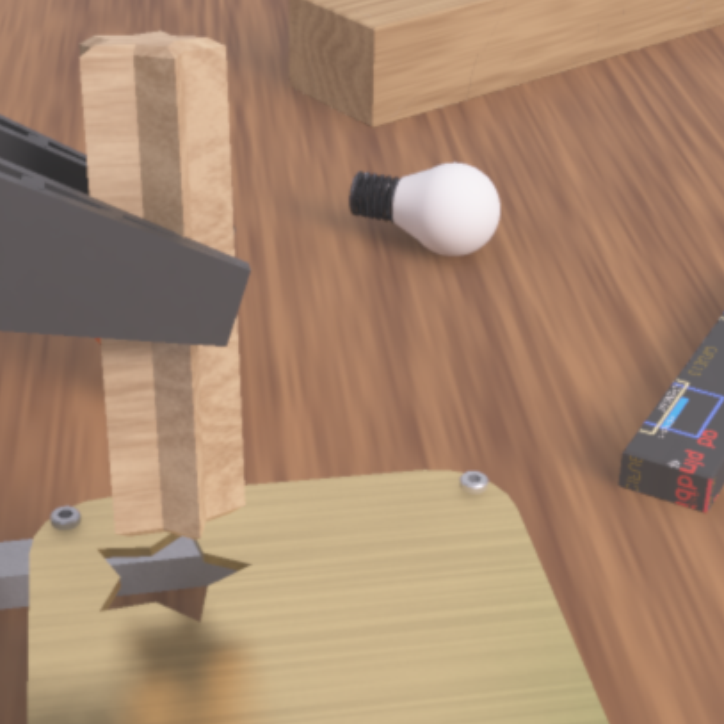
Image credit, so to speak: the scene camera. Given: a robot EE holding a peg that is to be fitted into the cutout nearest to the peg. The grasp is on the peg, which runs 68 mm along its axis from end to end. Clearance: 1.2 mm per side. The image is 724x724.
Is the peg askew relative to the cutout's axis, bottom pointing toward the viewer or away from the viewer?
Toward

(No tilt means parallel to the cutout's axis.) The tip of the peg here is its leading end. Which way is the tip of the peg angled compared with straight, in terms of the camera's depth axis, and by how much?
Toward the camera, 11.9°
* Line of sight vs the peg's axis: 65.3 degrees
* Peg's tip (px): (173, 518)
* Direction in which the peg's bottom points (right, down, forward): [0.00, 0.94, 0.35]

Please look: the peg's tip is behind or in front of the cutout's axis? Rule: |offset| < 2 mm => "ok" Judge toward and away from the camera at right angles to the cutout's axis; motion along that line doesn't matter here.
In front

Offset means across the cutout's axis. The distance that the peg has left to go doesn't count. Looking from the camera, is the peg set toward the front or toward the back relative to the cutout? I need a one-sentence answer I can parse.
It is set toward the front.
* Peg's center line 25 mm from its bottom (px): (163, 354)
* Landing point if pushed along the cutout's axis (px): (177, 584)
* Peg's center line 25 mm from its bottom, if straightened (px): (165, 370)
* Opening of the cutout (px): (167, 572)
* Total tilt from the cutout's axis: 11.9 degrees
